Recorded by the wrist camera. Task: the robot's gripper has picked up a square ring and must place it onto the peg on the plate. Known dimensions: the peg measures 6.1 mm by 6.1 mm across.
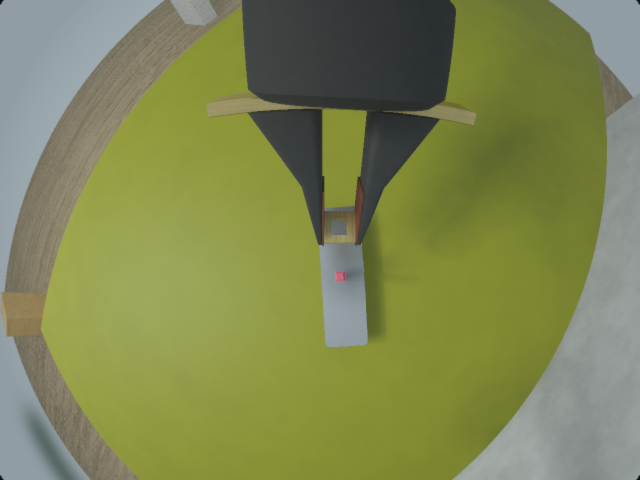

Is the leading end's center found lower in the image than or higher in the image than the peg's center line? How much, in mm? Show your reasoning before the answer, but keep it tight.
Leading end at (338, 228), peg at (340, 276)
Gap along the axis ≈ 17.3 mm
Pushed straight on, it lands at (339, 233)
Its miss has a component of 42.9 px toward the top of the picture
Scale that way ≈ 1.63 px/mm
Offset = 42.9 / 1.63 = 26.3 mm
Answer: 26.3 mm higher
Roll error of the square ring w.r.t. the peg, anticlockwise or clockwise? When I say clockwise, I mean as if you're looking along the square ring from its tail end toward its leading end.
Clockwise
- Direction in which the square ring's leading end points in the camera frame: [0.01, 0.09, 1.00]
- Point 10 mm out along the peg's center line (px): (339, 276)
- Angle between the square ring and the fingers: 42°
